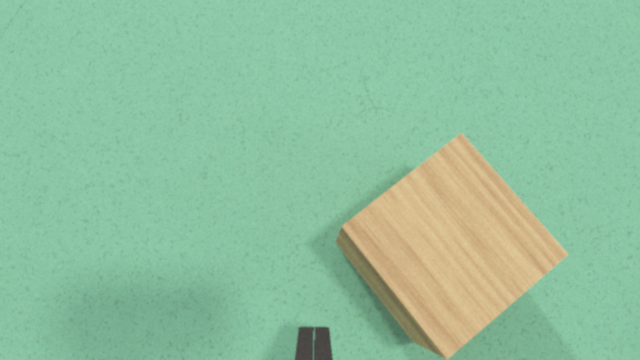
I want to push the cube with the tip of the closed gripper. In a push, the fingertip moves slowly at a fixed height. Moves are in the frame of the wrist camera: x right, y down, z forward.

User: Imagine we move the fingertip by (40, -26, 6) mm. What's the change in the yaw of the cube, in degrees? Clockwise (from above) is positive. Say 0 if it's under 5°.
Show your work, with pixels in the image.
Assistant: The push goes from (314, 334) to (426, 253).
In the image, it goes mostly right.
The center of mass is at (435, 247).
The push's line passes through the center of mass.
Pushing right, through the center of mass, slides it with almost no turn.
Answer: 0

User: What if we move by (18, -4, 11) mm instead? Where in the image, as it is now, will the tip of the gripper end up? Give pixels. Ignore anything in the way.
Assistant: (363, 312)
